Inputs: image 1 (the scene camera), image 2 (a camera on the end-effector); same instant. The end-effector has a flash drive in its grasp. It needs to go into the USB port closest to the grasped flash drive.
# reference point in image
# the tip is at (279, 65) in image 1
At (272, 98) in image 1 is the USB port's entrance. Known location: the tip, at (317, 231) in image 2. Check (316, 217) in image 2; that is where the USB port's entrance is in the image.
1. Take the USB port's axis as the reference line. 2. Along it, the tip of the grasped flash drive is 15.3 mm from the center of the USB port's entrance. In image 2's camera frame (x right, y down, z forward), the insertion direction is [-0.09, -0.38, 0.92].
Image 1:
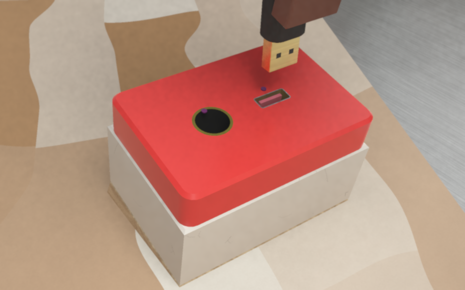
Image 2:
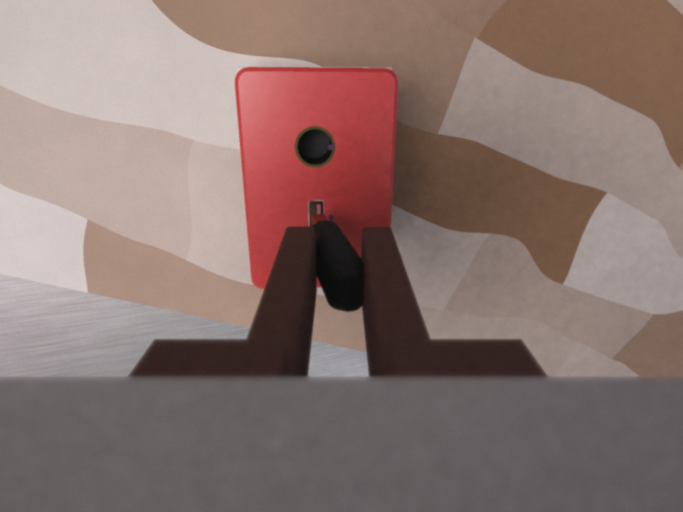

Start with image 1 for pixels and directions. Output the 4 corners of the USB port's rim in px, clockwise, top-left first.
(253, 99), (281, 88), (290, 97), (262, 108)

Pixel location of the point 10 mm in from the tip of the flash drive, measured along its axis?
(281, 38)

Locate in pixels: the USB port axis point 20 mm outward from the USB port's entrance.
(281, 53)

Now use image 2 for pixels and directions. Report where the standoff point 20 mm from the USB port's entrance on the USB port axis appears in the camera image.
(318, 236)

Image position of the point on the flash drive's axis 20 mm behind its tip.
(329, 253)

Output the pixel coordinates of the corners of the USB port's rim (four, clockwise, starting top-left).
(308, 201), (323, 201), (323, 233), (309, 234)

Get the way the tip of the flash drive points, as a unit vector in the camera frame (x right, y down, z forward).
[-0.22, -0.37, 0.90]

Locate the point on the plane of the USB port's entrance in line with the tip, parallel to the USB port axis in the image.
(315, 217)

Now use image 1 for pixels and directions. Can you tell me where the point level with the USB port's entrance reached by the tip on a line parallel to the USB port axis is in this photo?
(272, 98)

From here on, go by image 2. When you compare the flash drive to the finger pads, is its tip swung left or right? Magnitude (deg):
13° left

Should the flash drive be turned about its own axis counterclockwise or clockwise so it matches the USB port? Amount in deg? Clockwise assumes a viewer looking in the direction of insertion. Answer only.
0°

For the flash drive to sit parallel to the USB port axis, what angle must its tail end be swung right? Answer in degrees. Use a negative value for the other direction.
-8
